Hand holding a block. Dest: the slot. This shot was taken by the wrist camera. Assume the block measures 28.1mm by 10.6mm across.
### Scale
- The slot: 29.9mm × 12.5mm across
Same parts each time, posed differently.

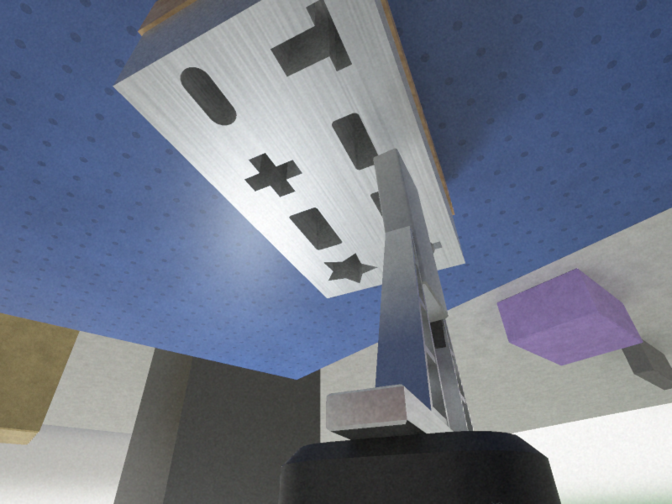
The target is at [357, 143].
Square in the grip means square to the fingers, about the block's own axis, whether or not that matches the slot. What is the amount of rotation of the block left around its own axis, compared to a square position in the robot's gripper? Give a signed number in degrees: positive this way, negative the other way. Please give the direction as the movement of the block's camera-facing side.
3
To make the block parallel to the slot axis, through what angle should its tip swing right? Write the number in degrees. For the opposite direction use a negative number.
1
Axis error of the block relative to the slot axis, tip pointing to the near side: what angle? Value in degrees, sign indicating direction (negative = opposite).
0
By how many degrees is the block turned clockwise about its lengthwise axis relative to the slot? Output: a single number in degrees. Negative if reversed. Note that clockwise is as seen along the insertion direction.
-3
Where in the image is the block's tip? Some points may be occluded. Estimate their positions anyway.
[396, 174]
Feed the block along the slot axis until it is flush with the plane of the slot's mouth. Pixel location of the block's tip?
[392, 152]

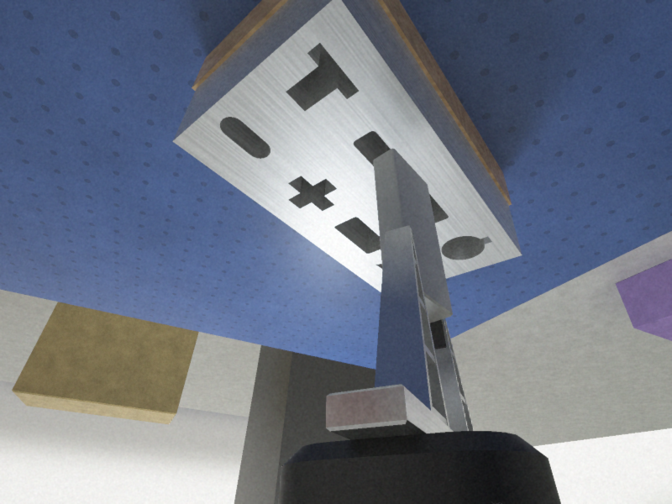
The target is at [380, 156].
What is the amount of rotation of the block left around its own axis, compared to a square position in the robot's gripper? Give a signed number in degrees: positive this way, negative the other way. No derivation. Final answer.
16
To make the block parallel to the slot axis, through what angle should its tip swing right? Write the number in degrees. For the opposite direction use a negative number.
3
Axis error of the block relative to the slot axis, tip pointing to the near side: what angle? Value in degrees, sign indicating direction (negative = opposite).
-1
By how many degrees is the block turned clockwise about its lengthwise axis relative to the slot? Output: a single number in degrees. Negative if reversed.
-2
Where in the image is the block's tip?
[401, 172]
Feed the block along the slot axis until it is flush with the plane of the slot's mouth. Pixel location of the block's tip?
[399, 145]
